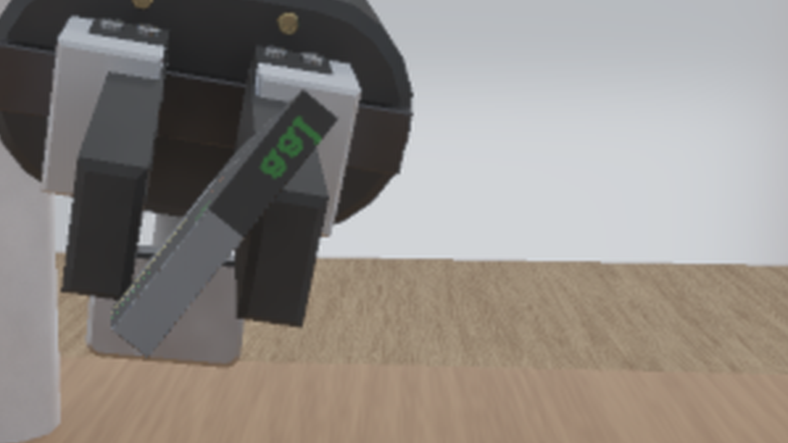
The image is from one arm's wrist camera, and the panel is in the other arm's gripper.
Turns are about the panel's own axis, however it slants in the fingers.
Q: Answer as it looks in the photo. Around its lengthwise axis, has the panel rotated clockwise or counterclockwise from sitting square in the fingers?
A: clockwise
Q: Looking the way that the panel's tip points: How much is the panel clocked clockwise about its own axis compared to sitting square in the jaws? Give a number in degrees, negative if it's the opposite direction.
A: -30
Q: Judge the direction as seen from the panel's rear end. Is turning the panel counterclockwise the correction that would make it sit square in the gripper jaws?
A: no
